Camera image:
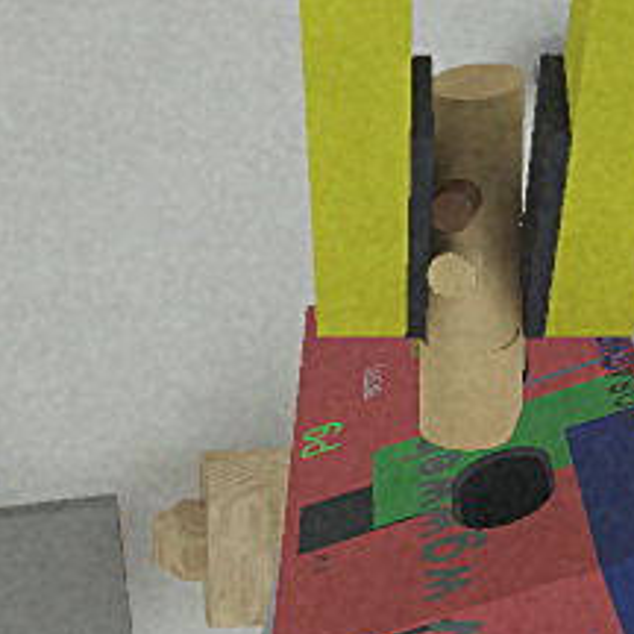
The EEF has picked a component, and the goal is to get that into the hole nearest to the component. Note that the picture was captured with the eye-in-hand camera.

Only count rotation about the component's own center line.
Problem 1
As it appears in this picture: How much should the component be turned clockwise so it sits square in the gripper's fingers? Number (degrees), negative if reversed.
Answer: -13
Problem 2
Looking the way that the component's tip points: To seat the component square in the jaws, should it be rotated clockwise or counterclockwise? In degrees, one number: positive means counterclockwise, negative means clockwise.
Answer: 13
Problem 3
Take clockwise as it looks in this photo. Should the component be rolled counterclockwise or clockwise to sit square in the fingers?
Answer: counterclockwise
